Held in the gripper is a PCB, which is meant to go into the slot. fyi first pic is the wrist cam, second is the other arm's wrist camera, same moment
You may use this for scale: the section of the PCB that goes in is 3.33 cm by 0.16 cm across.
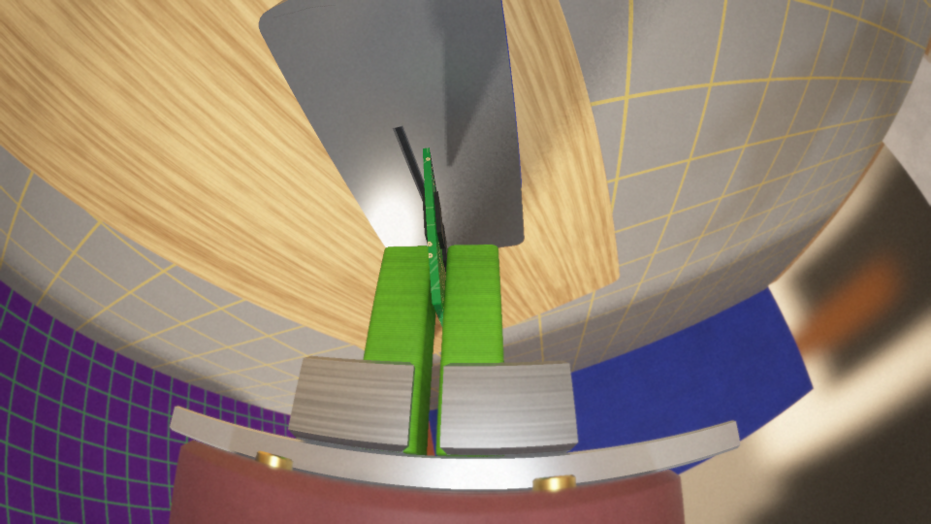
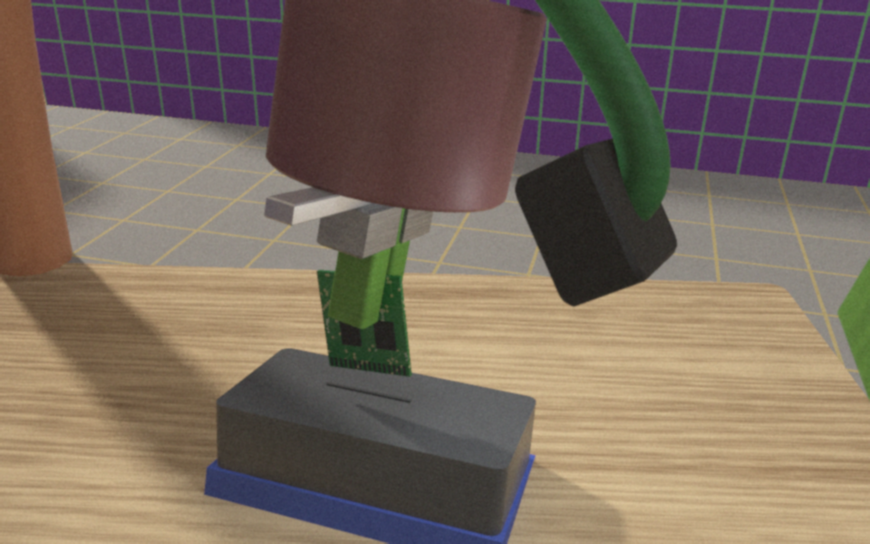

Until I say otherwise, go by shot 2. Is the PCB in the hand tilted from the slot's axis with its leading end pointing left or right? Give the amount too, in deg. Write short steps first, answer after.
Leading end at (369, 370)
10 mm back along its center line: (366, 345)
If it were straight, that would be at (371, 345)
The difference has a component of 4.3 px left
At about 2.82 px/mm, that's 4.3 / 2.82 = 1.5 mm
Its tail end leans asin(1.5 / 10) = 9° that way, so its leading end points right
Final answer: 9° right
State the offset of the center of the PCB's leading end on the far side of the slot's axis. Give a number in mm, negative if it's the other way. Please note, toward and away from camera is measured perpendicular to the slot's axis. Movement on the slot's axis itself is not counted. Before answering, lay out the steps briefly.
Shot 2: leading end at (369, 370), slot at (367, 392)
Shot 1: leading end at (433, 190), slot at (415, 171)
Let g be the gap along the axis, d the offset away from shot 2's camera, and s the offset to the right in shot 2
s ≈ 0.5 mm
In shot 2 it looks 7.6 mm out along the axis: 0.89 g + 0.46 d = 7.6
In shot 1 it looks 5.3 mm across the axis (right is positive): -0.75 d - 0.66 s = 5.3
Solving: g = 12.4 mm, d = -7.5 mm
Final answer: -7.5
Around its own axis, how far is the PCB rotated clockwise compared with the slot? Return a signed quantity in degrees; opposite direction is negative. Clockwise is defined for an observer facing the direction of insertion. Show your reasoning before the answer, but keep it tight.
Across its leading end, its midline runs from (330, 365) to (411, 376)
Matched to the slot, that would run from (327, 368) to (413, 373)
So it's rolled about 8° clockwise
Final answer: 8
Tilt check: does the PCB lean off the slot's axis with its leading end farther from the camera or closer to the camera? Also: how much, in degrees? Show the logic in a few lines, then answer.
Leading end at (369, 370)
10 mm back along its center line: (366, 345)
If it were straight, that would be at (371, 345)
The difference has a component of 0.1 px farther from the camera
At about 1.15 px/mm, that's 0.1 / 1.15 = 0.1 mm
Its tail end leans asin(0.1 / 10) = 1° that way, so its leading end points closer to the camera
Final answer: 1° closer
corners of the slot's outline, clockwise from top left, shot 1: (394, 128), (401, 127), (432, 207), (426, 208)
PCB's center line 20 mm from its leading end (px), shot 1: (438, 256)
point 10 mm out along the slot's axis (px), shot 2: (368, 367)
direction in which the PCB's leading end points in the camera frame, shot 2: [0.09, 0.95, 0.31]
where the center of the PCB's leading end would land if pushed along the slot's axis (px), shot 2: (368, 401)
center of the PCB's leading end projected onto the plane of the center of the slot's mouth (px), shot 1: (434, 160)
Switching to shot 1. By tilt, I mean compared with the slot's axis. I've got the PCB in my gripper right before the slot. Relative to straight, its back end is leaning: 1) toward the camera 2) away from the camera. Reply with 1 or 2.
2
